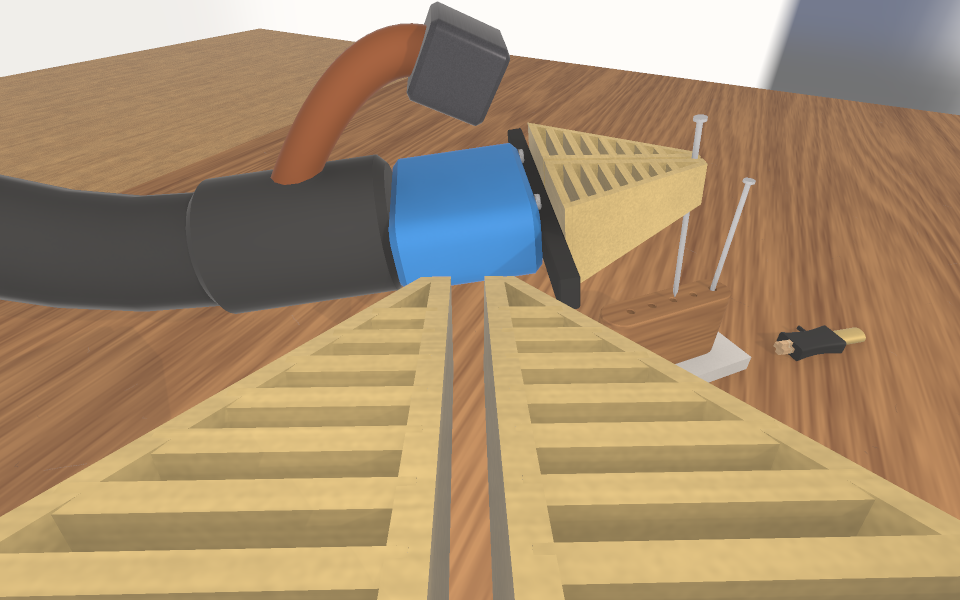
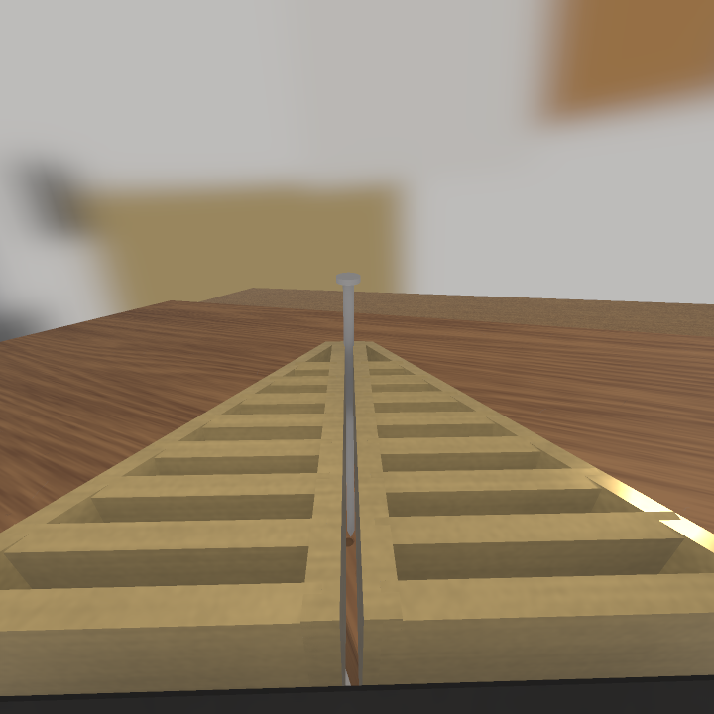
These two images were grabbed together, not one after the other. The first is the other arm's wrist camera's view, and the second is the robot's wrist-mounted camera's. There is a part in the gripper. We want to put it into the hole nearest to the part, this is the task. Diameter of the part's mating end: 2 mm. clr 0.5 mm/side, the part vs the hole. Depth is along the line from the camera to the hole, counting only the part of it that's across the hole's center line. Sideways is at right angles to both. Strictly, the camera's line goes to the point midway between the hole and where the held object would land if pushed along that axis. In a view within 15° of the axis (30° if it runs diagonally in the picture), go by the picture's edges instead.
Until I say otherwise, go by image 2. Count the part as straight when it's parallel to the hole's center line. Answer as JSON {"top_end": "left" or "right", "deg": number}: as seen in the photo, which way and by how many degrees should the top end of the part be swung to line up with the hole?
{"top_end": "left", "deg": 3}
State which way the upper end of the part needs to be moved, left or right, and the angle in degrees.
Left, 3 degrees
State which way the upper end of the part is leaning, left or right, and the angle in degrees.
Right, 3 degrees
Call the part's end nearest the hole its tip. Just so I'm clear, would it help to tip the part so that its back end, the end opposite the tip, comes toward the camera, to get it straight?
No
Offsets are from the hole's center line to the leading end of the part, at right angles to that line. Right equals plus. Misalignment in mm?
0.9 mm
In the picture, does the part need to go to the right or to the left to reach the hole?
It needs to go to the left.
